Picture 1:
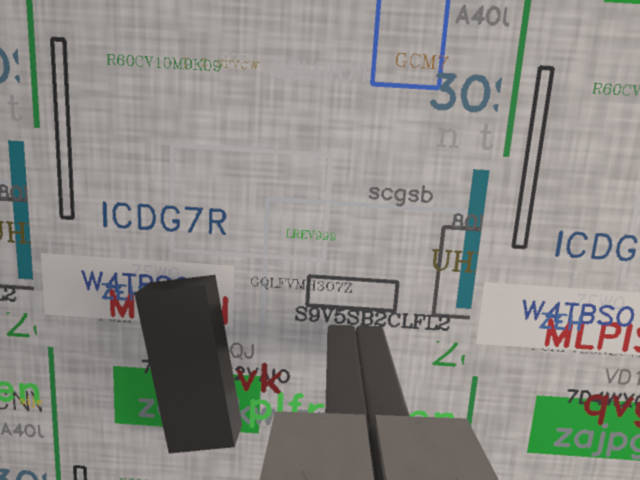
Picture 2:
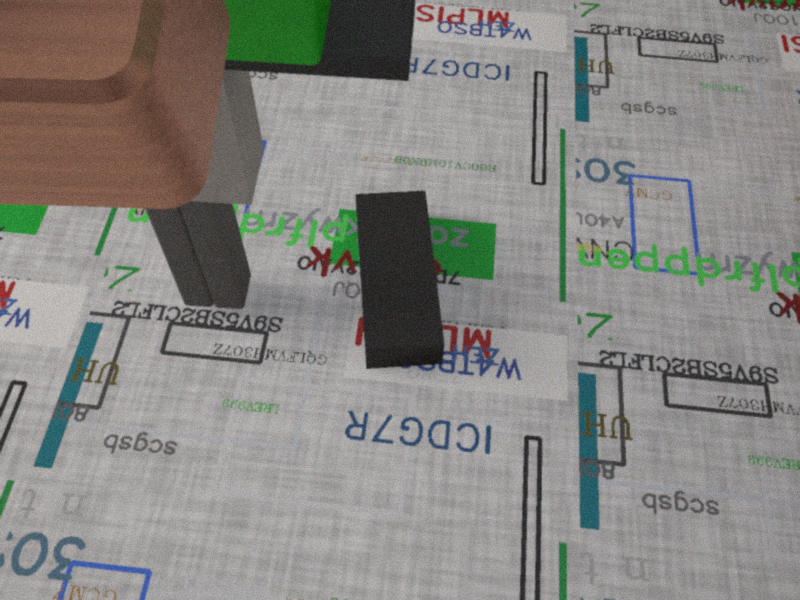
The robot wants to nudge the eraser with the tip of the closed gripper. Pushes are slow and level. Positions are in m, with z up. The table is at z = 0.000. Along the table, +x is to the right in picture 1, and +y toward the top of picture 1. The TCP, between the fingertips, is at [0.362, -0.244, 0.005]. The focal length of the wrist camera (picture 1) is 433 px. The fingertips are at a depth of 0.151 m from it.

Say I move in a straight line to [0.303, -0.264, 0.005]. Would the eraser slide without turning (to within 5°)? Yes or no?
No

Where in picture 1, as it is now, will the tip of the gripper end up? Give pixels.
[188, 395]

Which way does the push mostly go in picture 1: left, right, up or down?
left

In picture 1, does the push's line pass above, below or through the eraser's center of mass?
Below it

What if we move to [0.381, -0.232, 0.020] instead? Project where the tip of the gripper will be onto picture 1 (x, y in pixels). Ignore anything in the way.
[417, 328]
